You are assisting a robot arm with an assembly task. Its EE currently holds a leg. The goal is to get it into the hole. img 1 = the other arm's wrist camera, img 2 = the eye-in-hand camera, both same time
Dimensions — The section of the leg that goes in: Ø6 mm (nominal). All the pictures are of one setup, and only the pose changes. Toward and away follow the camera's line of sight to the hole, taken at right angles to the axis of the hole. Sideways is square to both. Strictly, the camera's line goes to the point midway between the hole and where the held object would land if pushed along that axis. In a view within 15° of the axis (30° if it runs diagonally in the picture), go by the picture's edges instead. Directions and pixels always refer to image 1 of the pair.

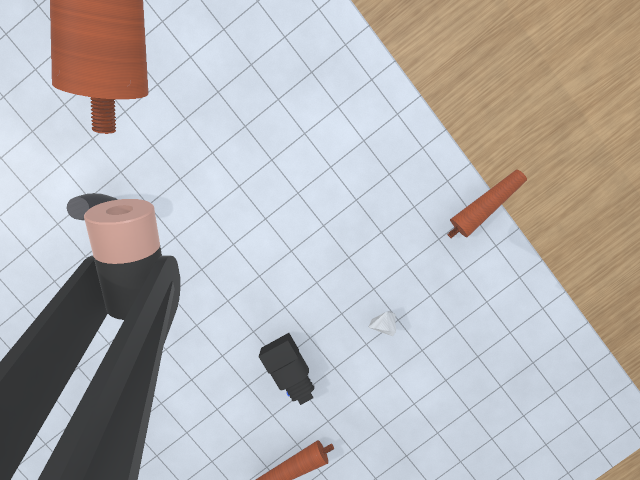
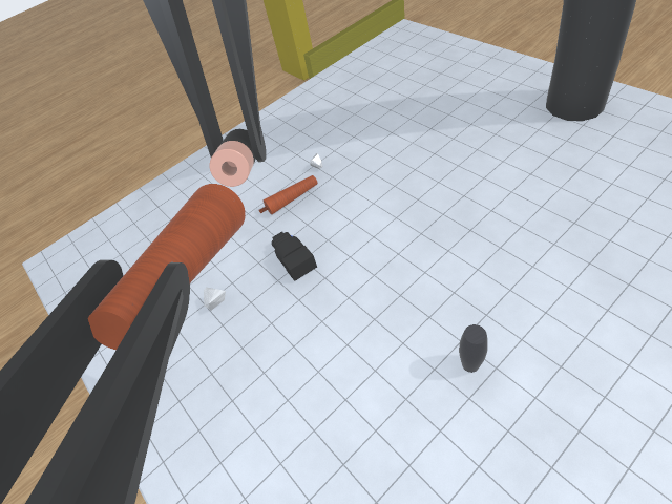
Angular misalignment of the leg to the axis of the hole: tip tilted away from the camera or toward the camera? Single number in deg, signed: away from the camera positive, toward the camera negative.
6
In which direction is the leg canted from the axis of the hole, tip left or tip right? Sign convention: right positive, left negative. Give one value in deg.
-8
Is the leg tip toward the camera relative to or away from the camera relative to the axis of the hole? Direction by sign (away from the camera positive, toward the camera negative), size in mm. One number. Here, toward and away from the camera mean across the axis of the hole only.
5.9
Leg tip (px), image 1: [104, 130]
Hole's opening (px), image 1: [119, 209]
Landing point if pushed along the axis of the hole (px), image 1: [118, 202]
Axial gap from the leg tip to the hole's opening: 20.8 mm

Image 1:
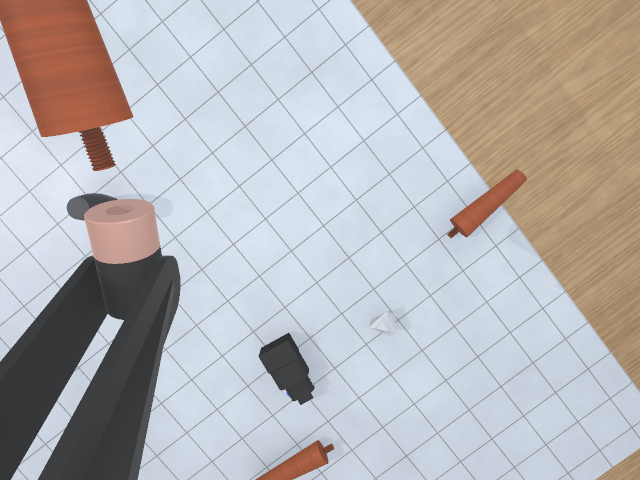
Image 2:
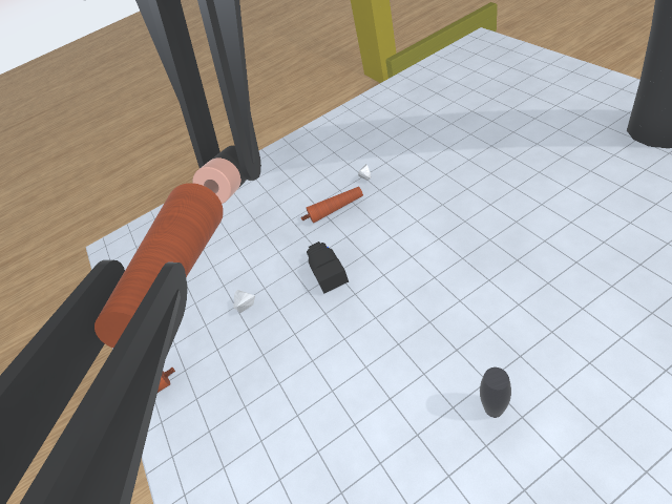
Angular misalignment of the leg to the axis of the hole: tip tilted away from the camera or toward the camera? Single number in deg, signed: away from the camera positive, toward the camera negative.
-7
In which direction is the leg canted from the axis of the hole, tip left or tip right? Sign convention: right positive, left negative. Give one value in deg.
8
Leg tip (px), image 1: [104, 167]
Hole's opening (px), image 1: [119, 209]
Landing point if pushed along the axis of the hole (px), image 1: [113, 210]
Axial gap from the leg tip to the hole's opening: 12.2 mm
